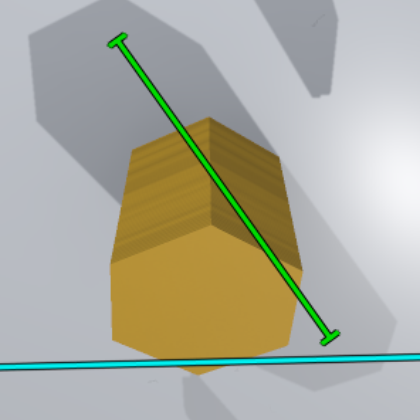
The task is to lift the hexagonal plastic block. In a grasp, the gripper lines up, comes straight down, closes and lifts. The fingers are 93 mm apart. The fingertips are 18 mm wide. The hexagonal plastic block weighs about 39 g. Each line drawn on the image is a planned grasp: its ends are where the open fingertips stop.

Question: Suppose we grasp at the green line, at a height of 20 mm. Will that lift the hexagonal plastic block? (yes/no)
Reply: yes
